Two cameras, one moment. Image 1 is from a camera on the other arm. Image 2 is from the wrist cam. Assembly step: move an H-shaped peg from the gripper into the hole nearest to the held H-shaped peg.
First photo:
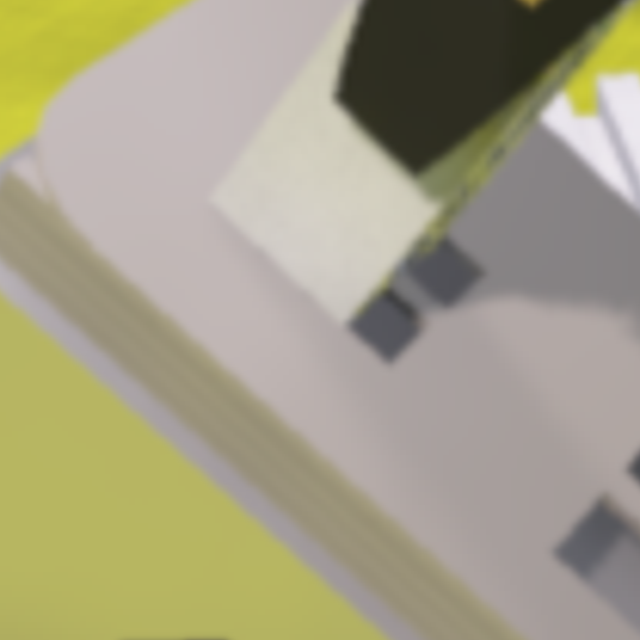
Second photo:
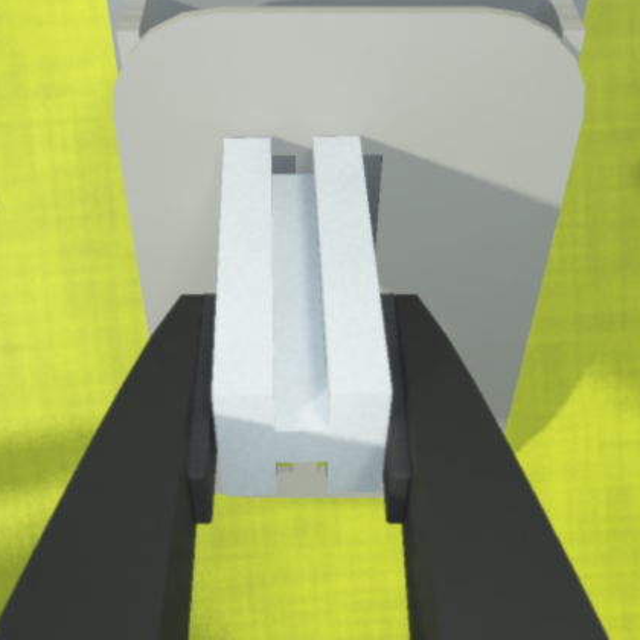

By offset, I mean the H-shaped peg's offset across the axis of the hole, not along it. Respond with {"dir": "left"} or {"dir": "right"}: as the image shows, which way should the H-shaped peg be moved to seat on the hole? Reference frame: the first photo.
{"dir": "right"}
